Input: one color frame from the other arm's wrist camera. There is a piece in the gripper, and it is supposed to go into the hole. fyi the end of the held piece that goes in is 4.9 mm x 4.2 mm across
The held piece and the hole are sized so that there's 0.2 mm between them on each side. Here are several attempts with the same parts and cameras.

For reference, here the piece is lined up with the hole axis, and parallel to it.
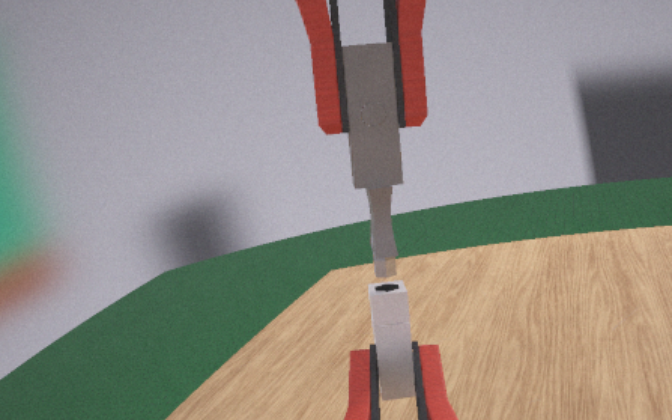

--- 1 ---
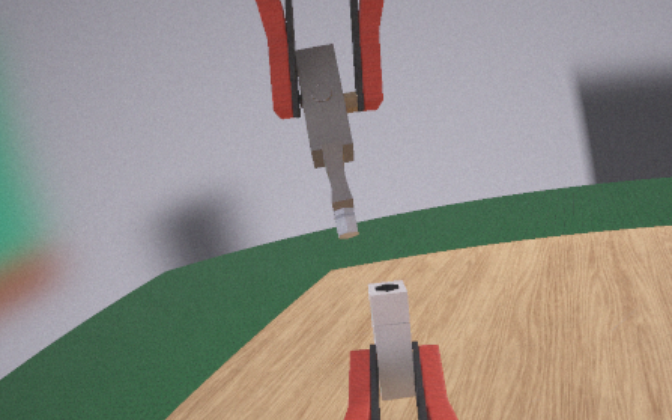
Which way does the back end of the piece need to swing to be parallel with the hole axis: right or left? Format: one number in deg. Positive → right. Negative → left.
5

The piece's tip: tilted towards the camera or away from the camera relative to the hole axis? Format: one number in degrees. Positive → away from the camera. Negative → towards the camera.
-27

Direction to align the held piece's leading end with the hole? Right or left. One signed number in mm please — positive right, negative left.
6.8

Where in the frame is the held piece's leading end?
(348, 235)

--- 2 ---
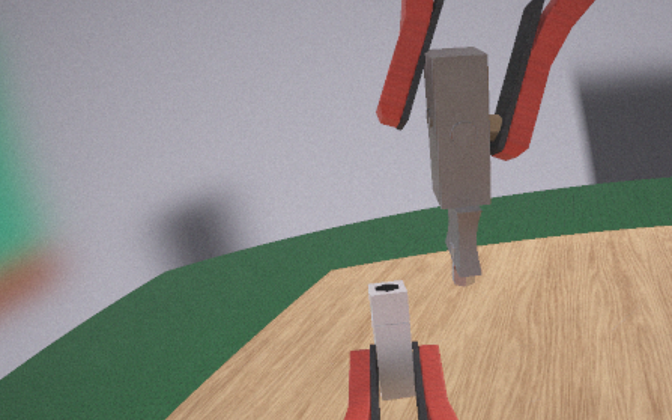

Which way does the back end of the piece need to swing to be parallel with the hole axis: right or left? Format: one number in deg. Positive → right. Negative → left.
1

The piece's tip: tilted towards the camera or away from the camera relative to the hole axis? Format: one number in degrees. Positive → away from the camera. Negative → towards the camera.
15

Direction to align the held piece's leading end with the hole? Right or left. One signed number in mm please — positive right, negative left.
-15.6

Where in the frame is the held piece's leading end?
(463, 280)

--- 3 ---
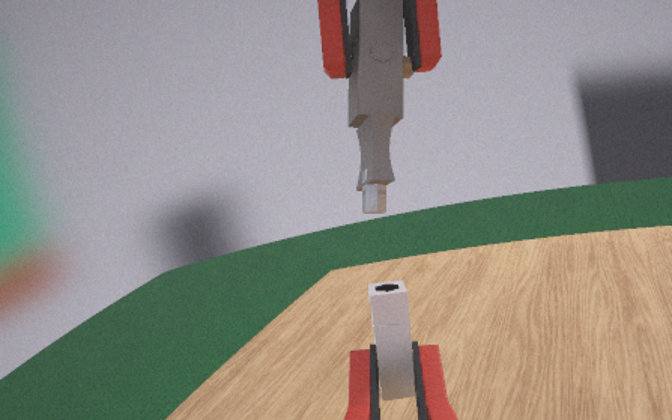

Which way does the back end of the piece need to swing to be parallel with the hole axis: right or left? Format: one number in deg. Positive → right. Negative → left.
-5

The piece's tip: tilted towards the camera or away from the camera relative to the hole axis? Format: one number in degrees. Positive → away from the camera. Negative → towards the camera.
-16

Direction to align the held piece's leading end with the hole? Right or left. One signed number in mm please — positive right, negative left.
1.1

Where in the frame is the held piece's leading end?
(374, 212)

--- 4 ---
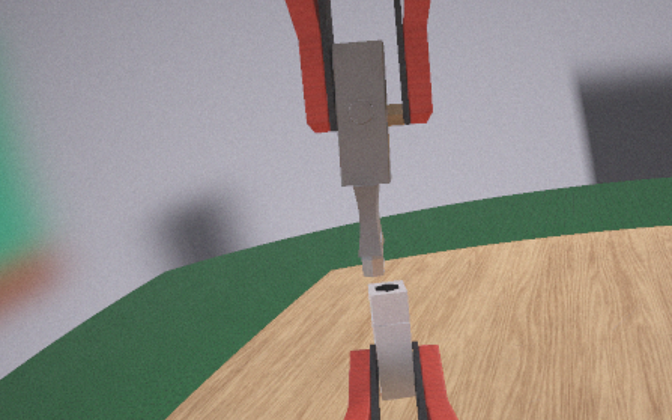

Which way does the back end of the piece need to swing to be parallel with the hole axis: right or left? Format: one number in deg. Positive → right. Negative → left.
-2

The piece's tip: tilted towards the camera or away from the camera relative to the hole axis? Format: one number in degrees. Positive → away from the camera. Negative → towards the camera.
-1

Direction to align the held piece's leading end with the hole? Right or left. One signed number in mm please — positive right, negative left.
2.4

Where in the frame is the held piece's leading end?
(373, 274)

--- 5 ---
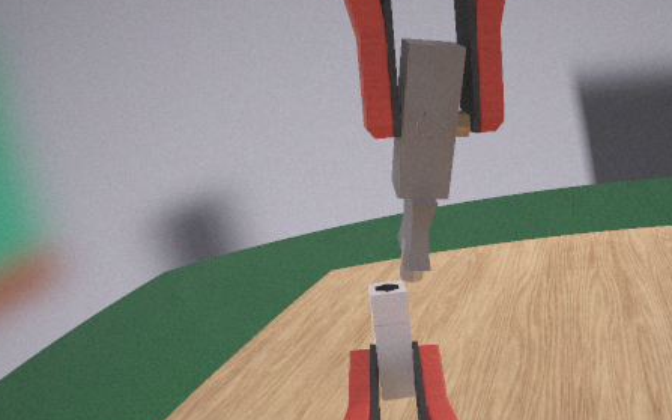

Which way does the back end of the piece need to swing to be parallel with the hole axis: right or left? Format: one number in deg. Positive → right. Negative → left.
-8

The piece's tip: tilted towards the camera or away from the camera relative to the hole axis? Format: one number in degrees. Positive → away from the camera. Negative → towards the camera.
14

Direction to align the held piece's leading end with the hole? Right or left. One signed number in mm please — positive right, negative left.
-5.0

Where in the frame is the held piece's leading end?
(410, 277)

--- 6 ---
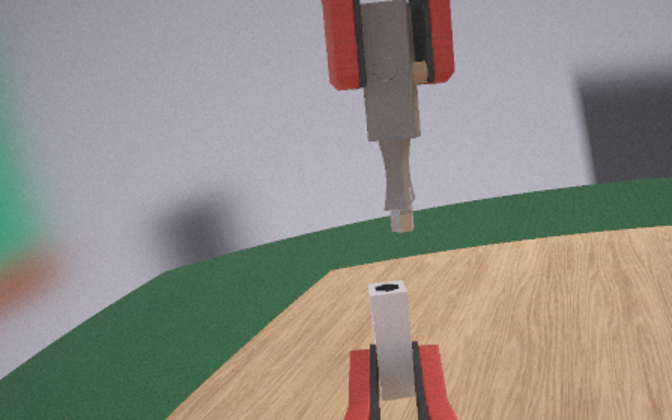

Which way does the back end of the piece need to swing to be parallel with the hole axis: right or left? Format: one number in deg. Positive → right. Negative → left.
0

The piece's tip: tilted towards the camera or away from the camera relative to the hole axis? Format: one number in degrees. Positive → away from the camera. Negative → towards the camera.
0

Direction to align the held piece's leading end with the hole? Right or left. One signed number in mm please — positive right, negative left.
-4.2

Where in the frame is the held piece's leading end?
(402, 230)

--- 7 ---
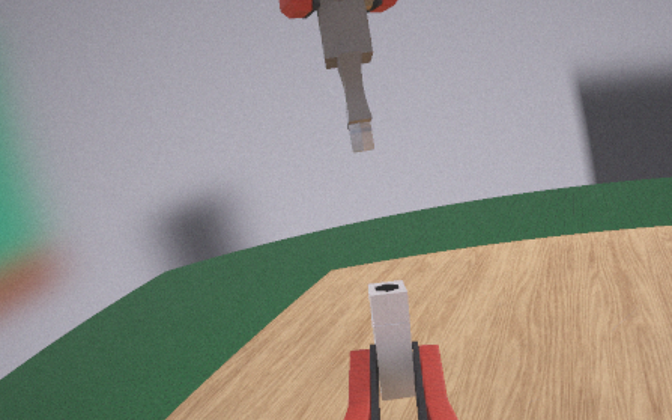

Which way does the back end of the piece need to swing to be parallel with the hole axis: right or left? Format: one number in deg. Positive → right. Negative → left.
4

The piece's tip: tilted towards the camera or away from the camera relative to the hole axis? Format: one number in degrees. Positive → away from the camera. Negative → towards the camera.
-6

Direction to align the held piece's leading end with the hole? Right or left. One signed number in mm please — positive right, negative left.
2.0

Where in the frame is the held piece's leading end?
(363, 150)
